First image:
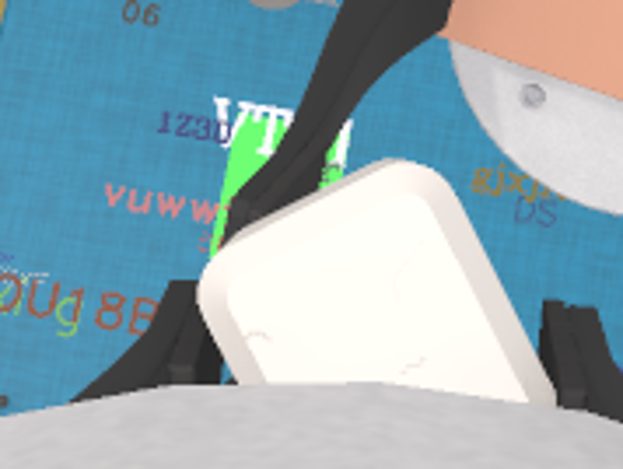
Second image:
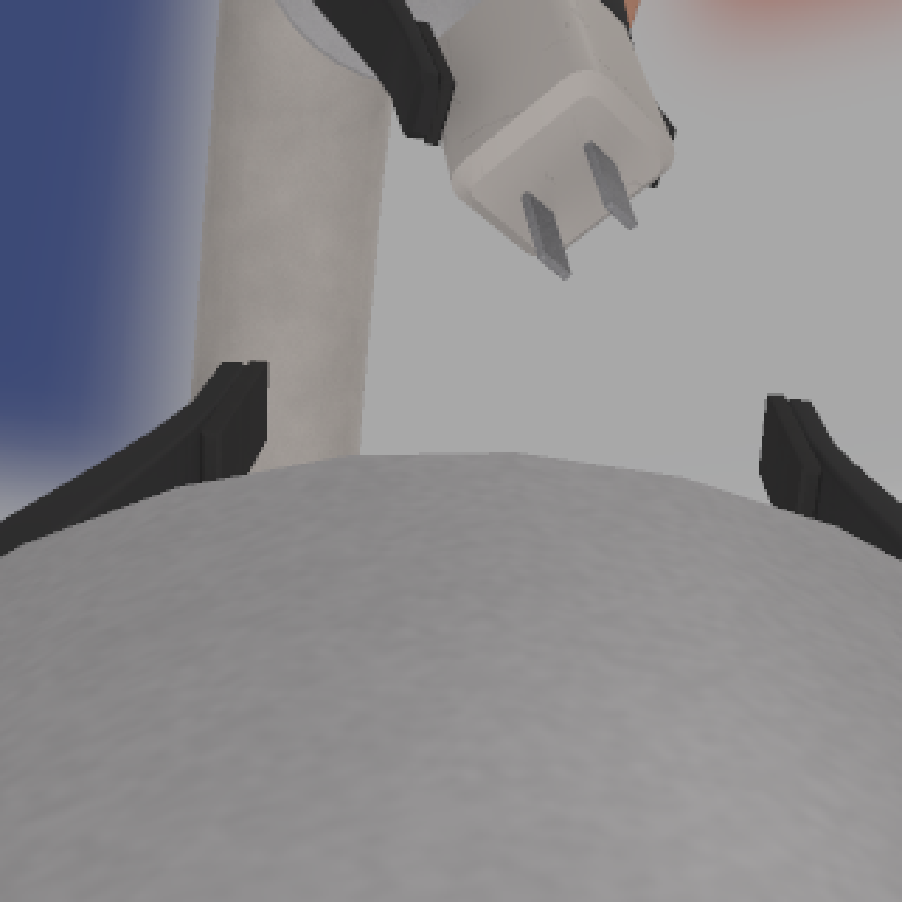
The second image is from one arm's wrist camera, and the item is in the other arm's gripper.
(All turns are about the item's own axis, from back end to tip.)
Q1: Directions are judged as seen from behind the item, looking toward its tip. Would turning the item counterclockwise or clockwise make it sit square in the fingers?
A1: clockwise

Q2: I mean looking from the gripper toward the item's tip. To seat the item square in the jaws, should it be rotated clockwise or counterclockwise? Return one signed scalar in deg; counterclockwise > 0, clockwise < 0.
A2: -30.8

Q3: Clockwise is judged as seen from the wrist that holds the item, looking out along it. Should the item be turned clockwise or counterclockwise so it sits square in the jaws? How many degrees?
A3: 30.8° clockwise
